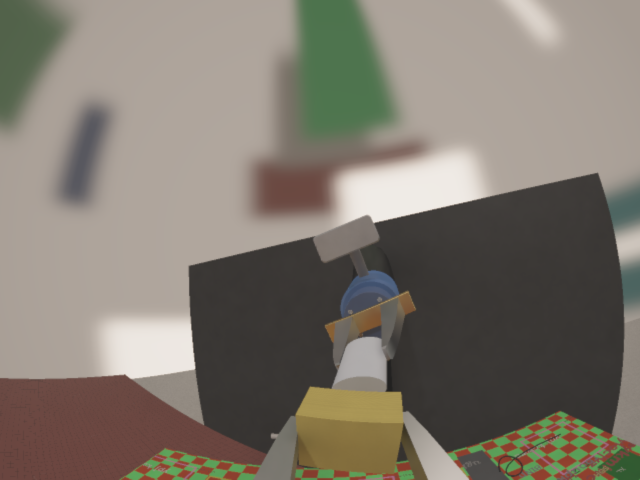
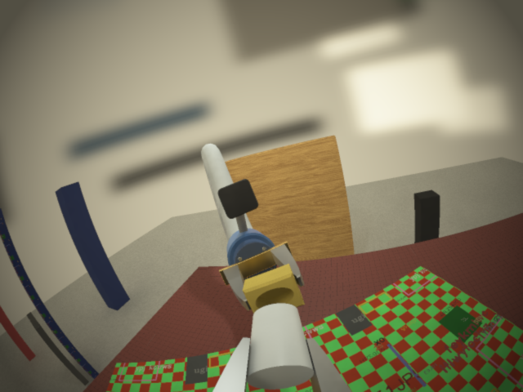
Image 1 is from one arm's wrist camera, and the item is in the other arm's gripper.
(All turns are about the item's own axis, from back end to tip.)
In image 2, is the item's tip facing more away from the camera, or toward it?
Away
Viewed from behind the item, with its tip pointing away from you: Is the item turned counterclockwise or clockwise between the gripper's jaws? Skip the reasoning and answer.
Counterclockwise
